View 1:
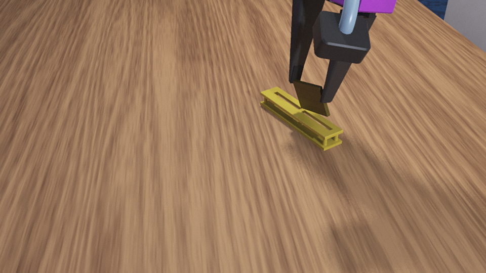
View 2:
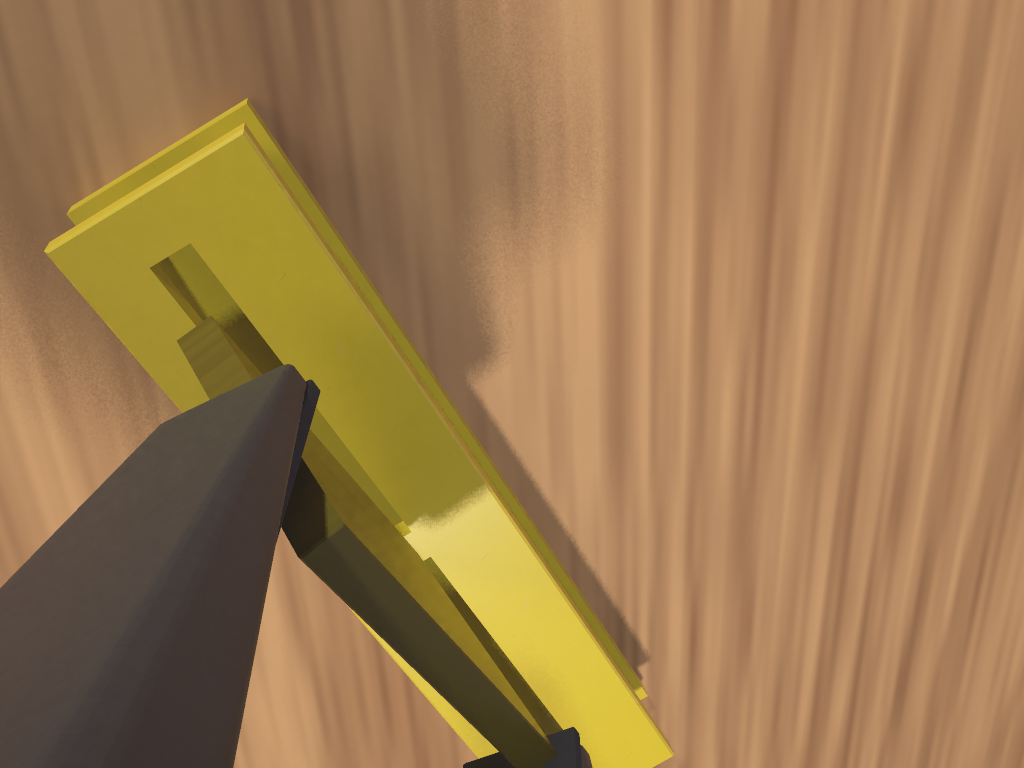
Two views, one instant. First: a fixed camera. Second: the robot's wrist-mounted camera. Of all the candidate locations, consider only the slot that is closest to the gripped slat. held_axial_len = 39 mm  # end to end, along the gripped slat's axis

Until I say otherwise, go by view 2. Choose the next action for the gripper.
Tilt the gripped slat's back end 18 deg to the left and 6 deg toward the viewer, pivoting on its leading end. Shift the gripped slat 2.4 mm to the left and 1.2 mm toward the viewer. Then push it straight in.
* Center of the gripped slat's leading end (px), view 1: [315, 111]
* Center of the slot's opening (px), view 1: [316, 120]
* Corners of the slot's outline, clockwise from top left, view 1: [301, 111], [304, 110], [333, 129], [329, 130]
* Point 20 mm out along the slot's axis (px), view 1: [317, 106]
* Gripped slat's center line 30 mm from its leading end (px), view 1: [308, 90]
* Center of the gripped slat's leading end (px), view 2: [313, 461]
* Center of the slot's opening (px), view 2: [292, 412]
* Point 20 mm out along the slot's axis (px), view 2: [295, 489]
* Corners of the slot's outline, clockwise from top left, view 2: [149, 267], [190, 243], [411, 532], [377, 552]
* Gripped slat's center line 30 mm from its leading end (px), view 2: [413, 615]
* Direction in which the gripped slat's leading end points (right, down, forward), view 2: [-0.50, -0.49, 0.71]
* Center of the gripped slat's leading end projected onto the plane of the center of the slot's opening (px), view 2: [310, 418]
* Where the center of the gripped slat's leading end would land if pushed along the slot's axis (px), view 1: [314, 119]
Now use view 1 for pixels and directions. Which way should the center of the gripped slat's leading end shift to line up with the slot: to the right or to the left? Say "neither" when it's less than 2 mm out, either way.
Right
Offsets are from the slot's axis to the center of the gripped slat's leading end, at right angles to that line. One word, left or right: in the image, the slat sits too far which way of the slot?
left
